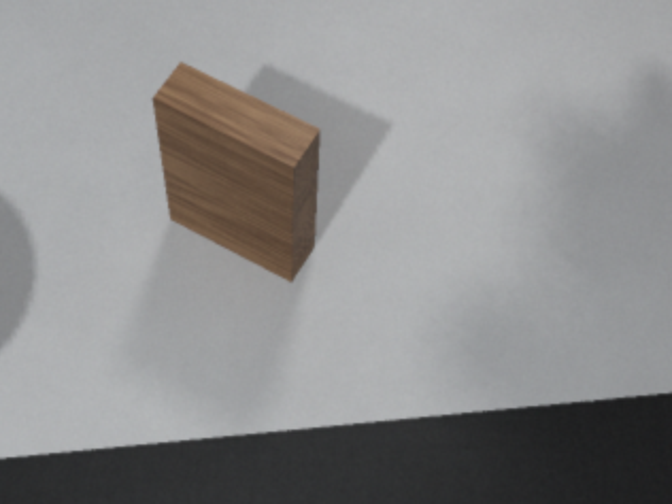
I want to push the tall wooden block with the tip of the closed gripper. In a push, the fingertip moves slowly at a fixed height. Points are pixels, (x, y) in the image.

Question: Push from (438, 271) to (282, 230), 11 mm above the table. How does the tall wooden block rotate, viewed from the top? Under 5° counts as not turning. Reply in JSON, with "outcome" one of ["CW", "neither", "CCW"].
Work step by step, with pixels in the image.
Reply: In the image, it goes mostly left.
The center of mass is at (239, 177). Projected to the push's height, it's at (241, 219).
The push's line passes through the center of mass.
Pushing left, through the center of mass, slides it with almost no turn.
Answer: {"outcome": "neither"}
